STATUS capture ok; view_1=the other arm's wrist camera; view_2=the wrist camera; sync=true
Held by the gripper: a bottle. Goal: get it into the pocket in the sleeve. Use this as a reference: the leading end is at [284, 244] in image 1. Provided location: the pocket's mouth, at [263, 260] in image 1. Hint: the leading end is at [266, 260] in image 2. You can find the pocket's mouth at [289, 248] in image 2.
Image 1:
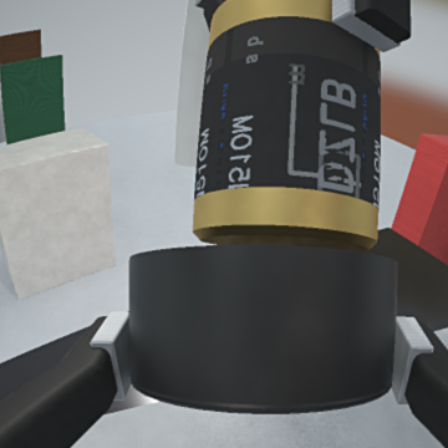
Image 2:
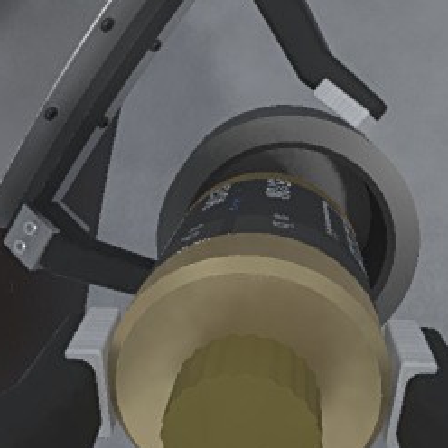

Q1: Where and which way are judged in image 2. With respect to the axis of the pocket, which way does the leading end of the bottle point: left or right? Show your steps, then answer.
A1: Leading end at [266, 260]
50 mm back along its center line: [253, 352]
If it were straight, that would be at [266, 352]
The difference has a component of 13.5 px left
At about 5.43 px/mm, that's 13.5 / 5.43 = 2.5 mm
Its rear end leans asin(2.5 / 50) = 3° that way, so its leading end points right
Final answer: Right
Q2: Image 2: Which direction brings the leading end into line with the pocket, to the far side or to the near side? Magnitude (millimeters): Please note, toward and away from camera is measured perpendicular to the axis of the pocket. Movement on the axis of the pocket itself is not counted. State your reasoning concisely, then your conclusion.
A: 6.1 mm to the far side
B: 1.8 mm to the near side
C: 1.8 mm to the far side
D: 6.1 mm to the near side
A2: Image 2: leading end at [266, 260], pocket at [289, 248]
Image 1: leading end at [284, 244], pocket at [263, 260]
Let g be the gap along the axis, d the offset away from image 2's camera, and s the offset to the right in image 2
s ≈ -6.1 mm
In image 2 it looks 2.6 mm out along the axis: 0.32 g + 0.95 d + 0.06 s = 2.6
In image 1 it looks 4.2 mm out along the axis: 1.0 g - 0.05 d - 0.06 s = 4.2
Solving: g = 3.9 mm, d = 1.8 mm
Final answer: B
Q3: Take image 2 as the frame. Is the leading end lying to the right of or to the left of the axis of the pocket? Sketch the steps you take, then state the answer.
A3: Leading end at [266, 260], pocket at [289, 248]
Gap along the axis ≈ 4.0 mm
Pushed straight in, it lands at [266, 255]
Its miss has a component of 23.3 px left
Scale that way ≈ 3.8 px/mm
Offset = 23.3 / 3.8 = 6.1 mm
Final answer: Left
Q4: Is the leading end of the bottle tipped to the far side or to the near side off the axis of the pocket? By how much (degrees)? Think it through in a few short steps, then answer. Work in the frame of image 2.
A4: Leading end at [266, 260]
50 mm back along its center line: [253, 352]
If it were straight, that would be at [266, 352]
The difference has a component of 0.8 px to the near side
At about 4.79 px/mm, that's 0.8 / 4.79 = 0.2 mm
Its rear end leans asin(0.2 / 50) = 0° that way
Final answer: 0°
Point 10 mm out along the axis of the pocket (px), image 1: [264, 223]
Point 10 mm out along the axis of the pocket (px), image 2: [290, 260]
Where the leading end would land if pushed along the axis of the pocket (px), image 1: [284, 259]
